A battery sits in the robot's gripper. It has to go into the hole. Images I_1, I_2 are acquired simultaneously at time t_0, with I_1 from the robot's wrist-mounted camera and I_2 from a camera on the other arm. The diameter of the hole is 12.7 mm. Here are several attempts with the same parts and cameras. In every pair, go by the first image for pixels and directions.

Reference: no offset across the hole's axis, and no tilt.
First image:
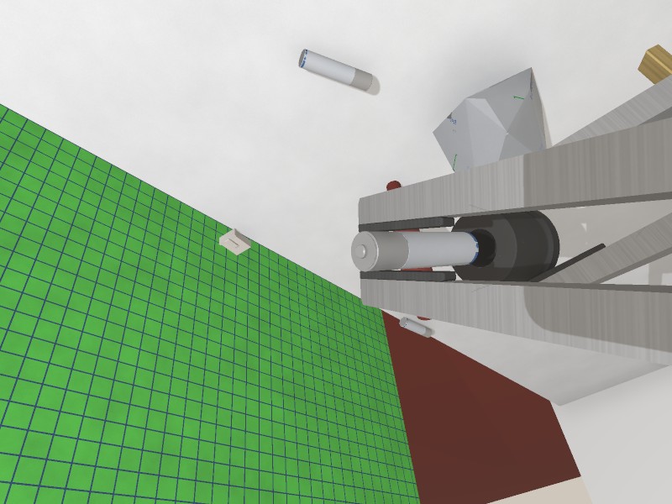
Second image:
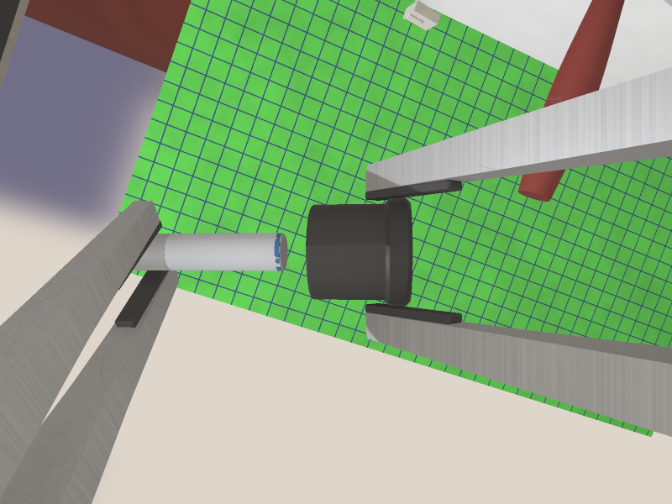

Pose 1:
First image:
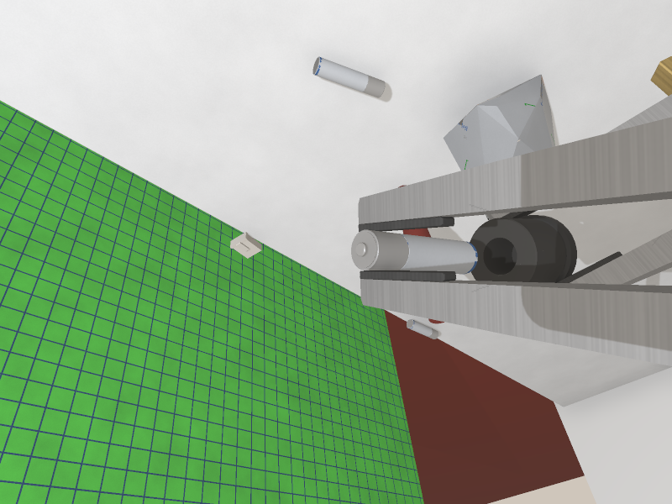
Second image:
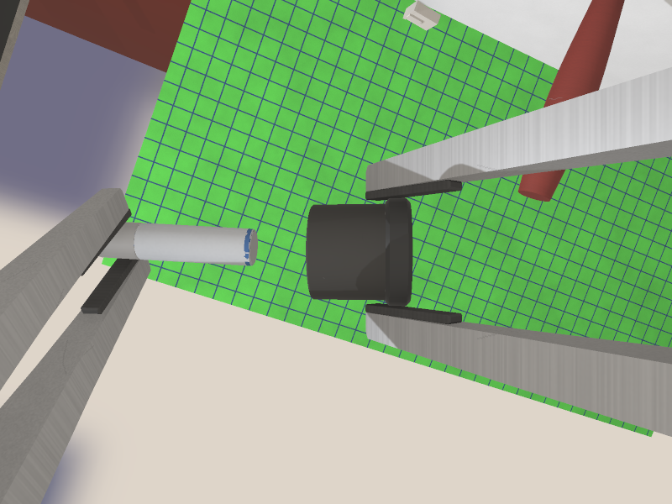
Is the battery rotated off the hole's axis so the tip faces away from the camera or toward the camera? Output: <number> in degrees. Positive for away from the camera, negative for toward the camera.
+1
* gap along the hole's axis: 17.1 mm

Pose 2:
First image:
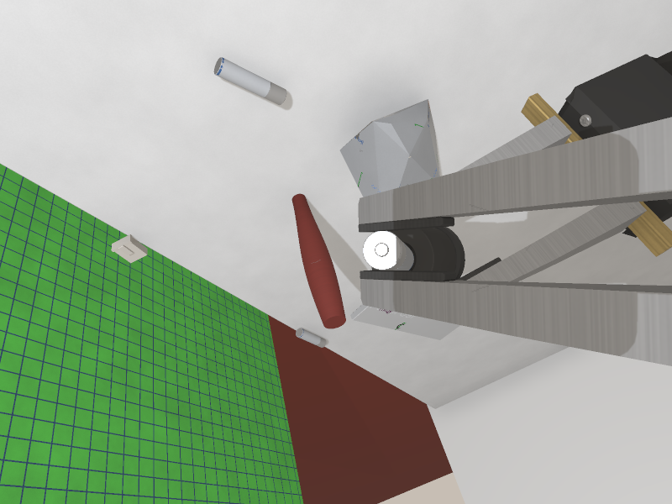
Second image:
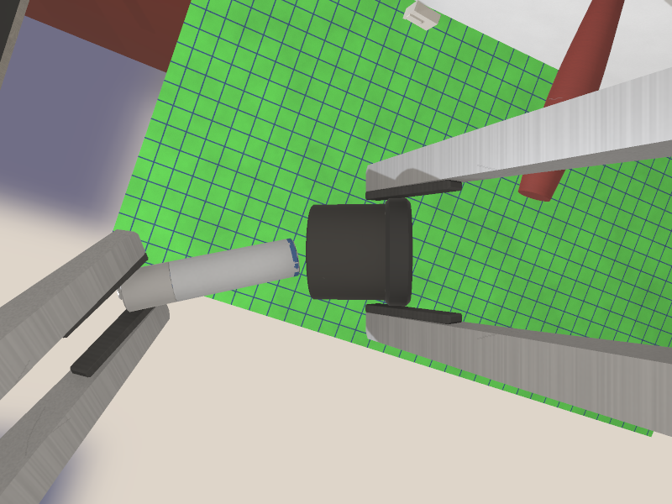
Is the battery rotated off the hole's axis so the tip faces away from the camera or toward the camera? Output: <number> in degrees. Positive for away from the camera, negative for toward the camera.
+23
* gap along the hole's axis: 4.7 mm
